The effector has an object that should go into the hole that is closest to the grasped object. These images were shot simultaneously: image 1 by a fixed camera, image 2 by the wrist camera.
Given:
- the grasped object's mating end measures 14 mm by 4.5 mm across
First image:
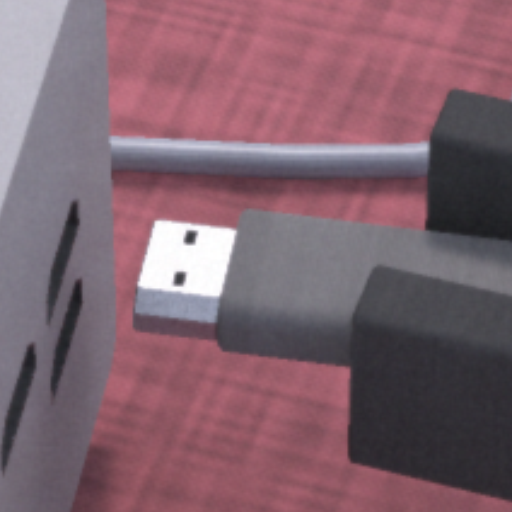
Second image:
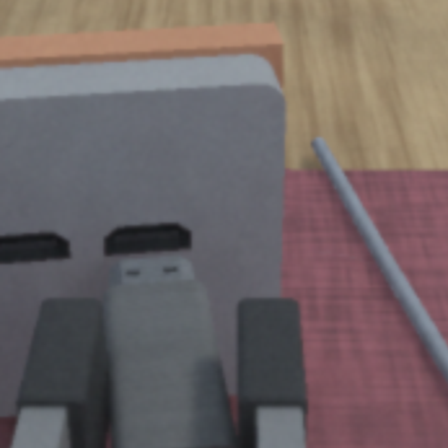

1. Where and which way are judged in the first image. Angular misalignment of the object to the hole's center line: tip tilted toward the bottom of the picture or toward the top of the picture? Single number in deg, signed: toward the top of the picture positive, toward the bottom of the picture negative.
0
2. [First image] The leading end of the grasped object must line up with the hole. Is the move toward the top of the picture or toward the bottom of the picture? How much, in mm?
0.2 mm up
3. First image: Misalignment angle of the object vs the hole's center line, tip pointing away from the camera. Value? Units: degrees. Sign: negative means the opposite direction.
0
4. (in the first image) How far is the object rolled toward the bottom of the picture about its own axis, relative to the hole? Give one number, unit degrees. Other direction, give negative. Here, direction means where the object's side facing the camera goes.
0
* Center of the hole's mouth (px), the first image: (62, 255)
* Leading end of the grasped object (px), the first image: (145, 268)
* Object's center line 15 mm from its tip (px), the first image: (286, 285)
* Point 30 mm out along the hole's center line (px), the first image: (344, 292)
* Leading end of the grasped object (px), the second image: (150, 268)
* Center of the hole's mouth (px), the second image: (147, 238)
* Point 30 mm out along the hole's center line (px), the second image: (161, 348)
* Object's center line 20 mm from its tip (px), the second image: (160, 343)
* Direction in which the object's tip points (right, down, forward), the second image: [-0.15, -0.51, 0.85]
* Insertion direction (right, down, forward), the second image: [-0.14, -0.52, 0.84]
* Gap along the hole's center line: 8.9 mm
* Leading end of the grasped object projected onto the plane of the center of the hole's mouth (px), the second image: (146, 238)
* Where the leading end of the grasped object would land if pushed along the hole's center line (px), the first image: (62, 257)
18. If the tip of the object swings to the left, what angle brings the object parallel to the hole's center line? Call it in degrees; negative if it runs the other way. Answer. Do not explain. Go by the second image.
0
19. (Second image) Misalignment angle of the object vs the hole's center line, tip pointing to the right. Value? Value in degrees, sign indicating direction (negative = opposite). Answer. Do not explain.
0
